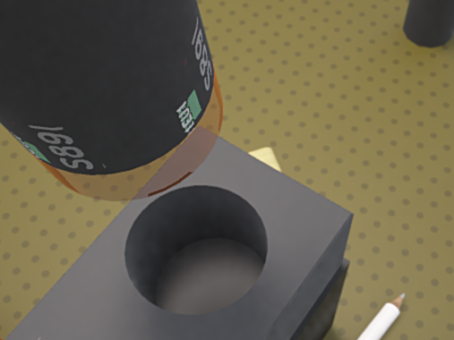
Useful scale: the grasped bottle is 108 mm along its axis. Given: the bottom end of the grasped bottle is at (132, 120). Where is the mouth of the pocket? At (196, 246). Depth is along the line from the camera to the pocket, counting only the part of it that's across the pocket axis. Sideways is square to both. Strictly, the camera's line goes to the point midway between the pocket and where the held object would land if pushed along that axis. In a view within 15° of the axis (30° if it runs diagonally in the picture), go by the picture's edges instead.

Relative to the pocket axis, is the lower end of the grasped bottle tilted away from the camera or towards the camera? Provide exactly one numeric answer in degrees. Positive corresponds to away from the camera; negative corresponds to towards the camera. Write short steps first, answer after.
If it were straight, the grasped bottle would be seen about 42° from end-on
It's seen about 39° from end-on
Its rear end leans 42 - 39 = 3° towards the camera, so its lower end points away from the camera
So: +3

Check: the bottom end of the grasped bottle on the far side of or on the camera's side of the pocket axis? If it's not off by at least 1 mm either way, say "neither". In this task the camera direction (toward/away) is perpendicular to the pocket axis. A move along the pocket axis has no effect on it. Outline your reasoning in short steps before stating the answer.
Lower end at (132, 120), pocket at (196, 246)
Gap along the axis ≈ 67.6 mm
Pushed straight in, it lands at (184, 239)
Its miss has a component of 10.7 px away from the camera
Scale that way ≈ 2.43 px/mm
Offset = 10.7 / 2.43 = 4.4 mm
So: far side
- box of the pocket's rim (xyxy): [124, 185, 267, 314]
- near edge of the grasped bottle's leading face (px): (160, 189)
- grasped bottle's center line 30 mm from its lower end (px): (79, 28)
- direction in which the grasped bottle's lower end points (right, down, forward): [0.04, 0.31, 0.95]
